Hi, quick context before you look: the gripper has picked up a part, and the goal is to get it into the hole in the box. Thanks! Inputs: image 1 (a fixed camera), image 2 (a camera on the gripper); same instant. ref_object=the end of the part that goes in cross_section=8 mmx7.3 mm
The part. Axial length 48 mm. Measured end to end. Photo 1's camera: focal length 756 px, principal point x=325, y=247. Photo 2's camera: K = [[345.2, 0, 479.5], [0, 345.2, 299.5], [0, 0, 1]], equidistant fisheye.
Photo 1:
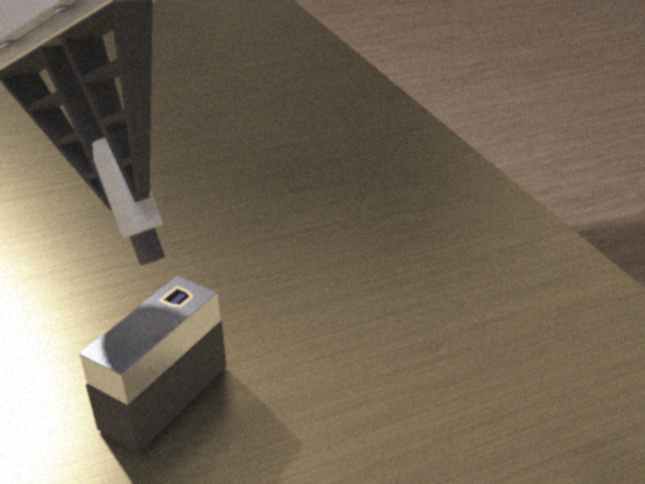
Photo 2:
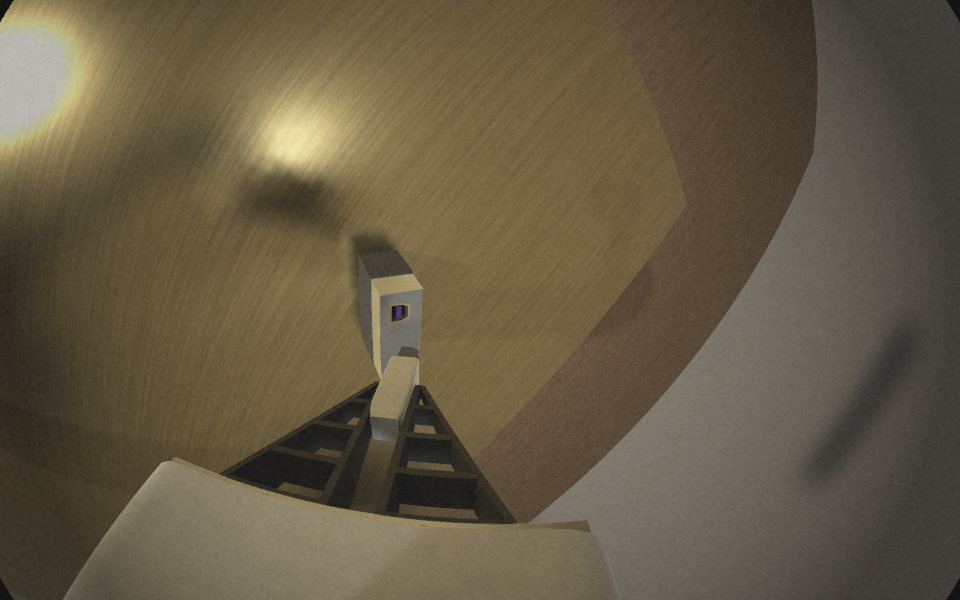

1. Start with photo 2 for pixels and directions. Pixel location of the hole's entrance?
x=399, y=312

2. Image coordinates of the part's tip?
x=410, y=354

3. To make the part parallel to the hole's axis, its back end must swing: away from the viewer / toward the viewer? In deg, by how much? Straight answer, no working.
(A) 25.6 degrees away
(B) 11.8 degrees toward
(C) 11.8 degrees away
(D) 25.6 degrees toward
A

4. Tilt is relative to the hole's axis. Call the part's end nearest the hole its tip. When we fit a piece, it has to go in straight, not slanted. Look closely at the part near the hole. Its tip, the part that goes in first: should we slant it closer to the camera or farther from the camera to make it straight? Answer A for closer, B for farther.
A

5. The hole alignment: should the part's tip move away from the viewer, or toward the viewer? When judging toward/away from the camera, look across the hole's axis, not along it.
toward

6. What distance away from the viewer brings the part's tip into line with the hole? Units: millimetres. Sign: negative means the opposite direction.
-5.3

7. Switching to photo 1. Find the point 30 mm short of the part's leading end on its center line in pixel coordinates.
x=126, y=185

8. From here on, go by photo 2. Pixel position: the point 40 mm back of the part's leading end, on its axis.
x=390, y=413

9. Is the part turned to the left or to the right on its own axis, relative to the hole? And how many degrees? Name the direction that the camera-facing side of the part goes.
left, 1.5 degrees

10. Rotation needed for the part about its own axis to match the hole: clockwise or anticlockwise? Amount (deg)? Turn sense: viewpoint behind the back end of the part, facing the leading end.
clockwise, 1.5 degrees

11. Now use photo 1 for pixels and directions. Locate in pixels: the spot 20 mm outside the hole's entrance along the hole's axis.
x=171, y=256

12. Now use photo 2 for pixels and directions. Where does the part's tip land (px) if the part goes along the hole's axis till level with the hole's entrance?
x=394, y=325

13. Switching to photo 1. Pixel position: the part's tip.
x=154, y=261

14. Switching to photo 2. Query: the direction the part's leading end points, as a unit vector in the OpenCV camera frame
[-0.01, -0.34, 0.94]

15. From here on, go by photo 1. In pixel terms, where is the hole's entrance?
x=177, y=297

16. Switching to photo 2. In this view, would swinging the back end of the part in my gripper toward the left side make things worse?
Yes

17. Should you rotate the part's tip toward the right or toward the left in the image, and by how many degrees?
Toward the left, 22.0°

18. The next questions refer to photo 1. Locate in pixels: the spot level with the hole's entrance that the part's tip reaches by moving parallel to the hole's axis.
x=161, y=304
